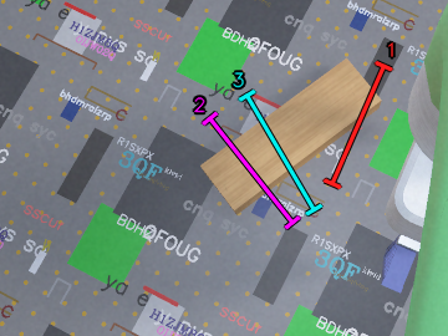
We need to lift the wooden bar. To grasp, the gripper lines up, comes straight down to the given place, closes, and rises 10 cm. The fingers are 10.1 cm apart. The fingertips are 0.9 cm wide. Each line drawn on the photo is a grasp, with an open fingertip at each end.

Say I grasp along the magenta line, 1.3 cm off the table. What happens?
It's held firmly, and lifts cleanly.
